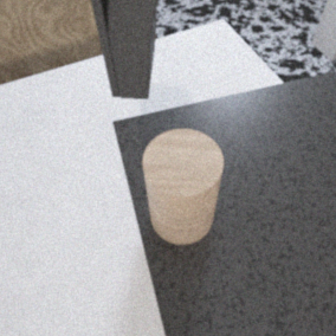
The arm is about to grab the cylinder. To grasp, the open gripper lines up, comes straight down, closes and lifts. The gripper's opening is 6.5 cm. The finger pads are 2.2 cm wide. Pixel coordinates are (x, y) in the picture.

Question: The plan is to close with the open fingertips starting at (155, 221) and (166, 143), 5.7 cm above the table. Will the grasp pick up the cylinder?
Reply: Yes
